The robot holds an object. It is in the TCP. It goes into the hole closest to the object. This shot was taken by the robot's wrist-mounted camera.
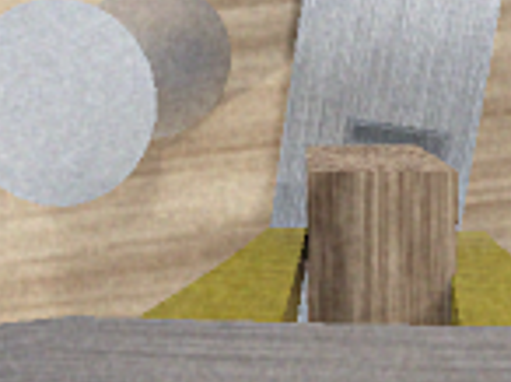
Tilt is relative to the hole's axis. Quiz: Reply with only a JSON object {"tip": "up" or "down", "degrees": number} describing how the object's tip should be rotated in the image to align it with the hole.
{"tip": "up", "degrees": 5}
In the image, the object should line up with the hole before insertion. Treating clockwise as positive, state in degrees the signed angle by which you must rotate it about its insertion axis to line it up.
+8°
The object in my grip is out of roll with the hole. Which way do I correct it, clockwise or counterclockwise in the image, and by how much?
Clockwise, by 8°.
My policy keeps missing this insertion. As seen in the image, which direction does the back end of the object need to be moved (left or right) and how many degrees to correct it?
Left, 2 degrees
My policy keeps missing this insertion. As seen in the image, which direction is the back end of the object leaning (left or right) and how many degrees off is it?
Right, 2 degrees
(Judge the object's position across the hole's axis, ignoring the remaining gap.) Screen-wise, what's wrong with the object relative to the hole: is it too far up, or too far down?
It's too far up on the screen.
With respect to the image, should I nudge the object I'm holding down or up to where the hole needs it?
down
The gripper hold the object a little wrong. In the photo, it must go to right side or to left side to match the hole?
Right side
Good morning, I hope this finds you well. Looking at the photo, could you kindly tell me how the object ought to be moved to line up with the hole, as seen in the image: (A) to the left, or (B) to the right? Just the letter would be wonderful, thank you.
B
